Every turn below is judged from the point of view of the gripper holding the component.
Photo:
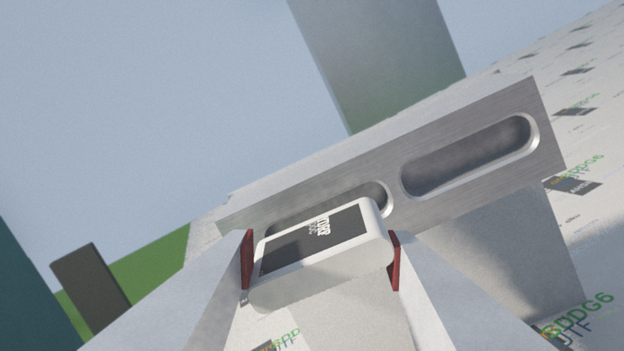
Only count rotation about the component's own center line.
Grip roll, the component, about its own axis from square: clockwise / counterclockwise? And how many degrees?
Counterclockwise, 24°

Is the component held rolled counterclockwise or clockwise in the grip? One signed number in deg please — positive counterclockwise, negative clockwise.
+24
